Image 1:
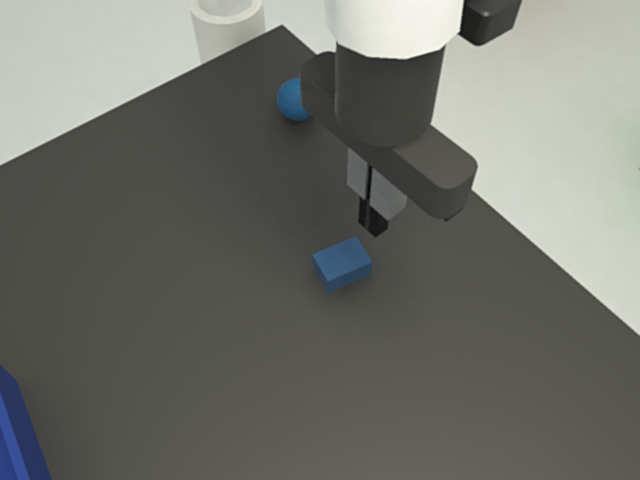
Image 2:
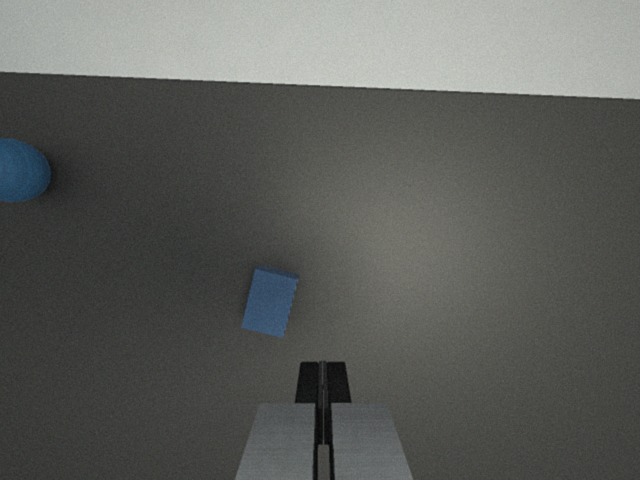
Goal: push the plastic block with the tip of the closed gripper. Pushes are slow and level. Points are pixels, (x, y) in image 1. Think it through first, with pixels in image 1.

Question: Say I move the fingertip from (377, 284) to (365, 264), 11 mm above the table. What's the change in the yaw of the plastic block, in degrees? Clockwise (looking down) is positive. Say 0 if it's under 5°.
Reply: Center of mass: (341, 264)
Looking along the push, its line passes 18 mm right of the center of mass.
Pushing on the right turns it counterclockwise.
Answer: -32
